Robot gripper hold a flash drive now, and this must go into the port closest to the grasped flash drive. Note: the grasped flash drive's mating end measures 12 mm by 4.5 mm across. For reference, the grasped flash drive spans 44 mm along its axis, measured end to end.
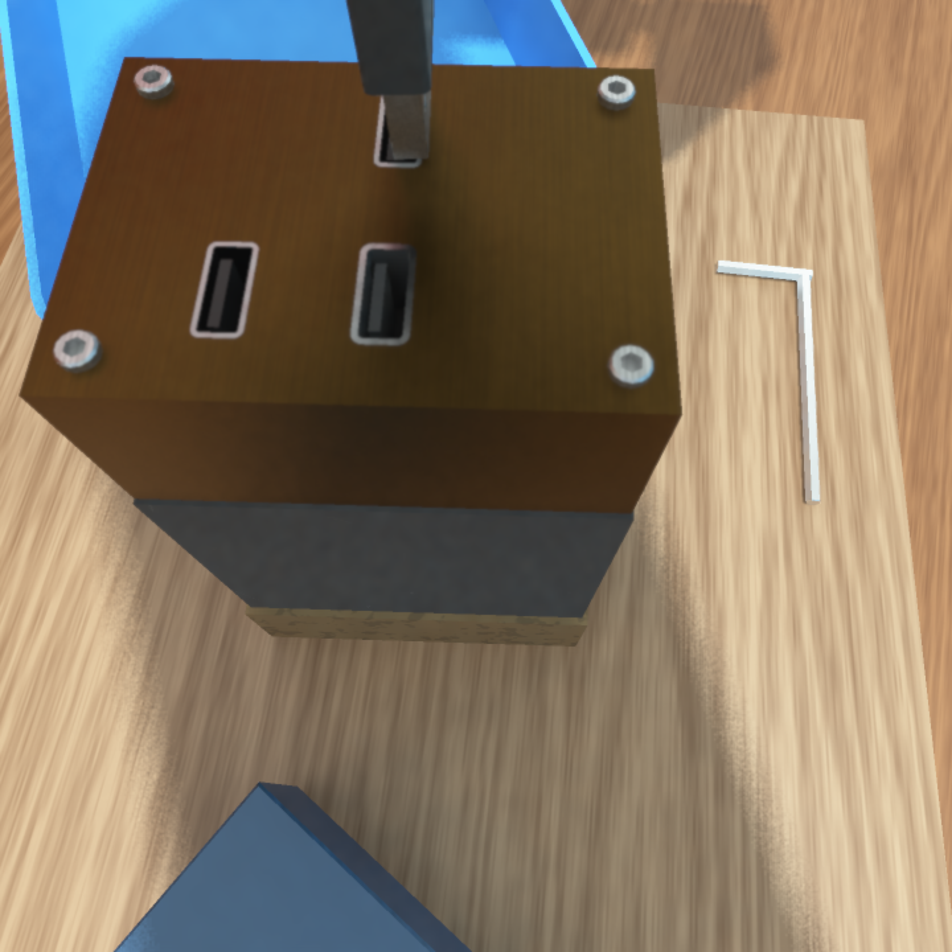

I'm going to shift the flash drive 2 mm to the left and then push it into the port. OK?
Yes. It's already straight, so go ahead.
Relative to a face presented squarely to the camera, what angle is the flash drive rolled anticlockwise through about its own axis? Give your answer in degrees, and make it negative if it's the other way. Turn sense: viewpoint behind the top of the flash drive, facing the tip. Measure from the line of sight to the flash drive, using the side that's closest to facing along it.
-7.7
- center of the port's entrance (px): (401, 127)
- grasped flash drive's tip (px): (412, 125)
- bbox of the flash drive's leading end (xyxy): [393, 92, 431, 160]
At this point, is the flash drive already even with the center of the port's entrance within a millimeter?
yes
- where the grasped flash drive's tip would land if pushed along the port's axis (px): (412, 127)
